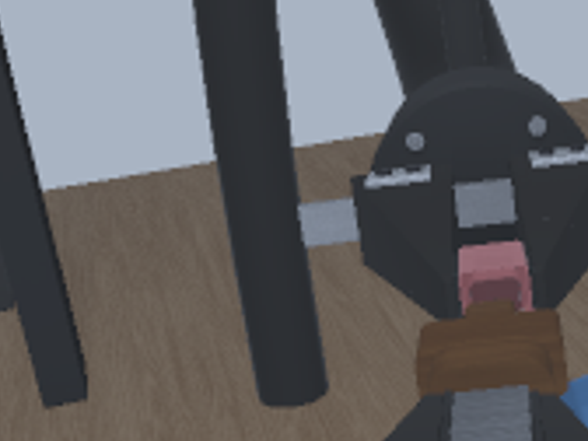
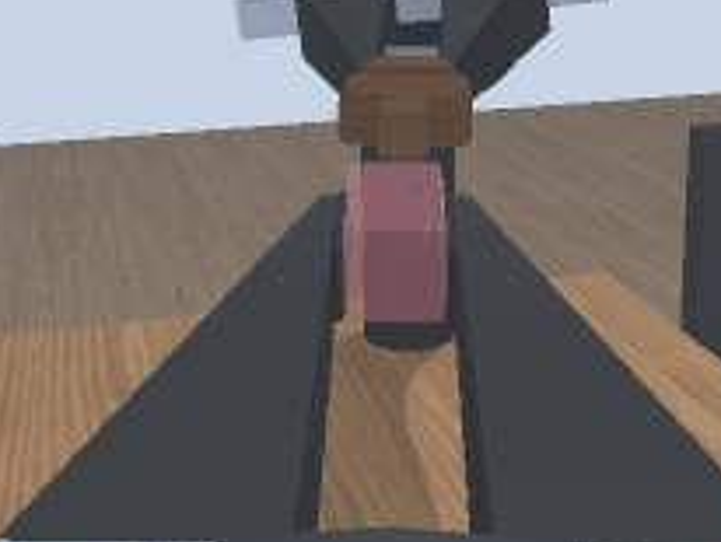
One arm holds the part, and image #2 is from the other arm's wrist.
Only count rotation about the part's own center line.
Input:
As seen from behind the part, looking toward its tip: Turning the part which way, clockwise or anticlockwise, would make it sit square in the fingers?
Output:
clockwise
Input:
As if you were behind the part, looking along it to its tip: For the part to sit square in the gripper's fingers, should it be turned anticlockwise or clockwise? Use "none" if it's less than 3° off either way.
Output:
clockwise
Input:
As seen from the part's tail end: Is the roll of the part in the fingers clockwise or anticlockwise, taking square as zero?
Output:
anticlockwise
